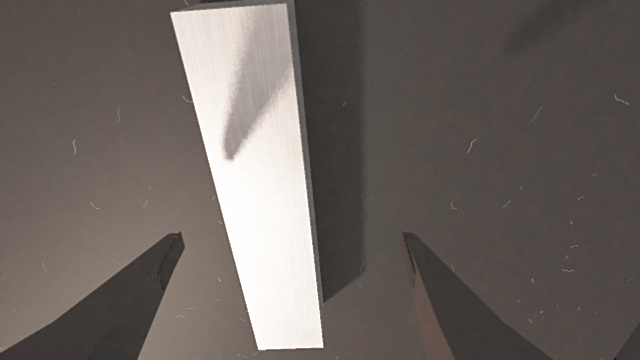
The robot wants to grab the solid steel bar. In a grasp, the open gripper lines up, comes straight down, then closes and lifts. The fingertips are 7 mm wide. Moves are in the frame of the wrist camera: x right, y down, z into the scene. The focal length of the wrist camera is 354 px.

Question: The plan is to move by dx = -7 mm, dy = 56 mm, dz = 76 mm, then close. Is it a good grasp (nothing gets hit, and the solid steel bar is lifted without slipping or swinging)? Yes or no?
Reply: No

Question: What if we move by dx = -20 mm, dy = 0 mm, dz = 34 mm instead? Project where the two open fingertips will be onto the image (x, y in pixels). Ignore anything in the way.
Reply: (168, 226) and (339, 226)

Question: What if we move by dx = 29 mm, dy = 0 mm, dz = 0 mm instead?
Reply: (264, 239) and (482, 239)
